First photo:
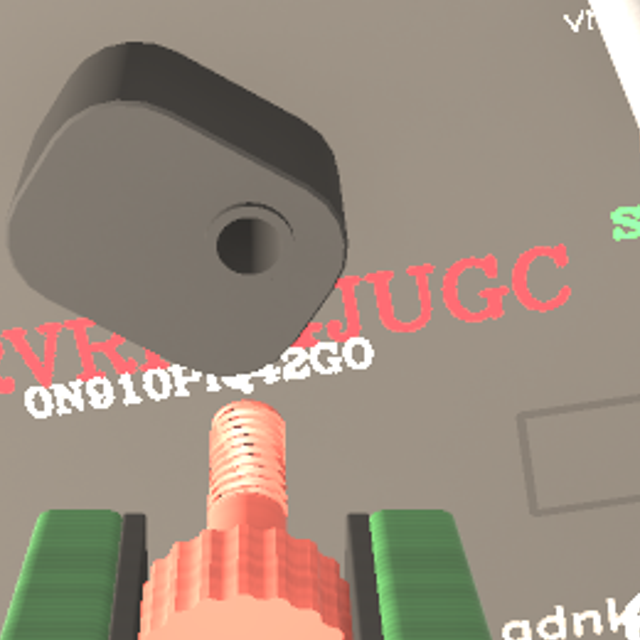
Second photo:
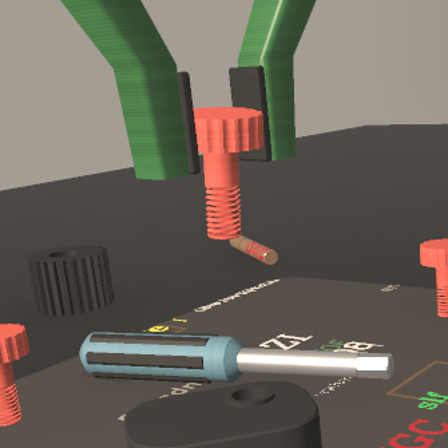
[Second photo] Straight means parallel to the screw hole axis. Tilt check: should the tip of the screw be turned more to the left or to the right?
right

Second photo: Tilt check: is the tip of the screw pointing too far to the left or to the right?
left

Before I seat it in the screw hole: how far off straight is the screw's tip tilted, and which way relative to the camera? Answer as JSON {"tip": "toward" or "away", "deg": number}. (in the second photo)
{"tip": "away", "deg": 5.4}

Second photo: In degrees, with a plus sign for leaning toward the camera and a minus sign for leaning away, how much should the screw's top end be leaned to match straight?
-5.4°

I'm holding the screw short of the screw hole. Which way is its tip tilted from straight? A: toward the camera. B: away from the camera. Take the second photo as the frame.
B

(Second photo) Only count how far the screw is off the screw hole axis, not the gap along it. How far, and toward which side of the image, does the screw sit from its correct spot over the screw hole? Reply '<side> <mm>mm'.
left 1.8mm

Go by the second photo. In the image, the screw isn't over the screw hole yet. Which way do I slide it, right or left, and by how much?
Right, 1.8 mm

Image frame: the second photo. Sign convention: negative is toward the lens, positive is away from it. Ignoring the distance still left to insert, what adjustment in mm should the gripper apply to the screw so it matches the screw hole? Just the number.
-1.9

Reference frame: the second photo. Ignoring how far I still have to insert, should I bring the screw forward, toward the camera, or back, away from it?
I should bring it forward.

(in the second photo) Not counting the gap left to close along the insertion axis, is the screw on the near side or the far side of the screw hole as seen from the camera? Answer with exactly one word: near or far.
far
